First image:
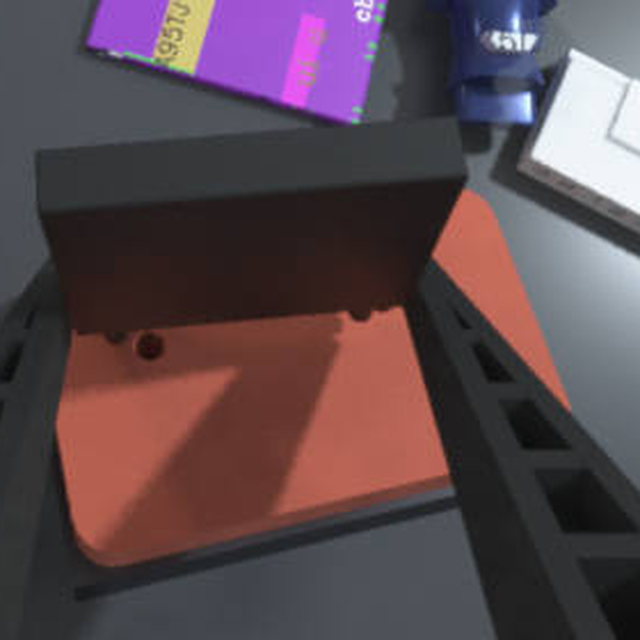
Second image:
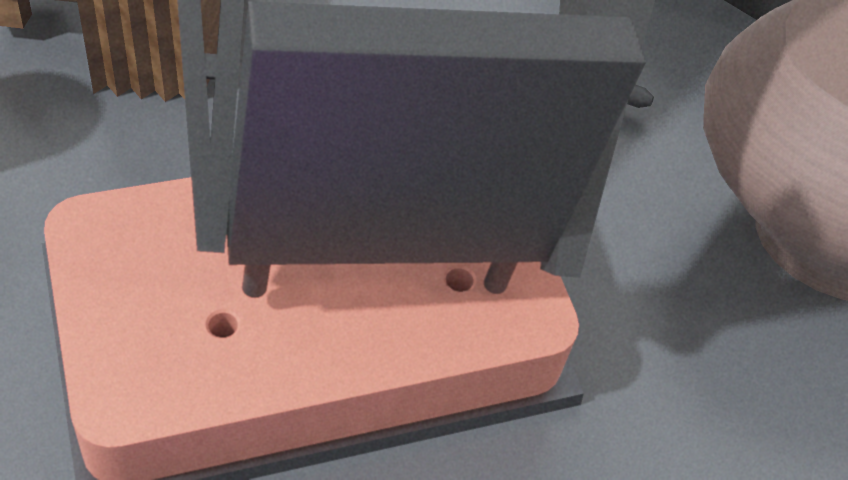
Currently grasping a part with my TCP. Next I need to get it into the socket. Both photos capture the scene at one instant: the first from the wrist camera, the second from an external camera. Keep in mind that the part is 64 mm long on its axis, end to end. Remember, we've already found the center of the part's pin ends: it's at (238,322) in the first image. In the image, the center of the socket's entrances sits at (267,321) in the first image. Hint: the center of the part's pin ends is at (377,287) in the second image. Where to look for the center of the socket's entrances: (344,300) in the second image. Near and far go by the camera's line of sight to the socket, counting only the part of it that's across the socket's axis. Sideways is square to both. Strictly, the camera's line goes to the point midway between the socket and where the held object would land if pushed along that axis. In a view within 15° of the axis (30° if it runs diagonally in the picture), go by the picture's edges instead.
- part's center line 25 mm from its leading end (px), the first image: (242,272)
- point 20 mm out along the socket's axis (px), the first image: (284,280)
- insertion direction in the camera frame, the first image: [-0.09, 0.48, 0.87]
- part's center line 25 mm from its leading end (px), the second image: (402,202)
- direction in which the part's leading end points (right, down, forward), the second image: [-0.19, 0.58, 0.79]
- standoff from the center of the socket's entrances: 2 mm
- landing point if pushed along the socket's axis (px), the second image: (376,295)
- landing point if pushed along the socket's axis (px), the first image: (236,327)
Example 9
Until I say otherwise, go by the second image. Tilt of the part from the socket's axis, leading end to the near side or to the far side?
near side
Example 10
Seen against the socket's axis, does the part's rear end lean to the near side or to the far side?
far side
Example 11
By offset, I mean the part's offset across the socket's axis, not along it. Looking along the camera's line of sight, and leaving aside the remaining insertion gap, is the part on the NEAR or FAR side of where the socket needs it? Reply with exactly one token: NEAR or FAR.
FAR
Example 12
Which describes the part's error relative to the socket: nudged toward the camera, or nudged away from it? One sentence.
It's nudged away from the camera.
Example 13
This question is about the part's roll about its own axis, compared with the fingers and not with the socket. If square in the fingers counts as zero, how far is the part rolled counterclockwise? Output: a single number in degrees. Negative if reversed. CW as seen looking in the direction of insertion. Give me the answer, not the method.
5
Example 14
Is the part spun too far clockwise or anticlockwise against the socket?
clockwise
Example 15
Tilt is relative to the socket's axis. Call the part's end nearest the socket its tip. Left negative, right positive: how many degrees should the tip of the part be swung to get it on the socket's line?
5°
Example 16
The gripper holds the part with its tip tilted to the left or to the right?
The tip is tilted to the left.
